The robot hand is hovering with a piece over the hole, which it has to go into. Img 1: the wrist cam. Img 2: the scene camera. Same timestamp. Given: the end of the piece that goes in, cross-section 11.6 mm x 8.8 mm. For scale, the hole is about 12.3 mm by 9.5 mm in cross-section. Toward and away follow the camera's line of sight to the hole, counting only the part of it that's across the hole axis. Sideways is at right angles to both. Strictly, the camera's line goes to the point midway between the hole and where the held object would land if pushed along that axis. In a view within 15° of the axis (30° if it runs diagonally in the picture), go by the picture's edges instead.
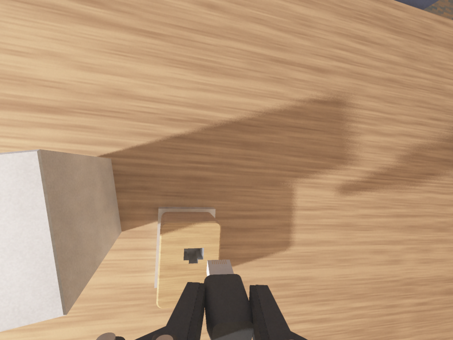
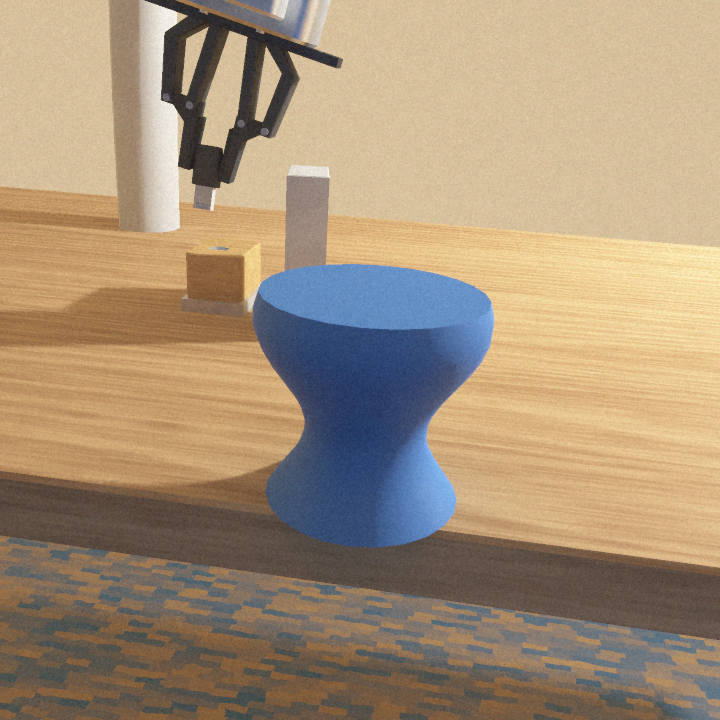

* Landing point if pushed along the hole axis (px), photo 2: (203, 248)
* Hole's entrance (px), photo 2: (219, 248)
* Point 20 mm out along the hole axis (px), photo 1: (198, 268)
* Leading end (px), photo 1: (218, 265)
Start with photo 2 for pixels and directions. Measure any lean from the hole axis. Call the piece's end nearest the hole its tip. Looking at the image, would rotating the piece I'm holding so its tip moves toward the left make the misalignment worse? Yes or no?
Yes
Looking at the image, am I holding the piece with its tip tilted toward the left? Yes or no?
Yes
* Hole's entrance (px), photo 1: (193, 254)
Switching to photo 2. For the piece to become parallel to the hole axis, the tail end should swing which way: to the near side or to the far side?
Near side
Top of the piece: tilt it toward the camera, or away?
Toward
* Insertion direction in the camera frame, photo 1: [-0.26, -0.02, 0.97]
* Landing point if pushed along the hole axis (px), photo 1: (209, 248)
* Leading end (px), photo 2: (203, 209)
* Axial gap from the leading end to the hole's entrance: 25.7 mm
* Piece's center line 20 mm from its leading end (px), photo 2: (206, 178)
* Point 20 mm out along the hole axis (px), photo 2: (218, 218)
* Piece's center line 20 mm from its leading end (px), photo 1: (223, 293)
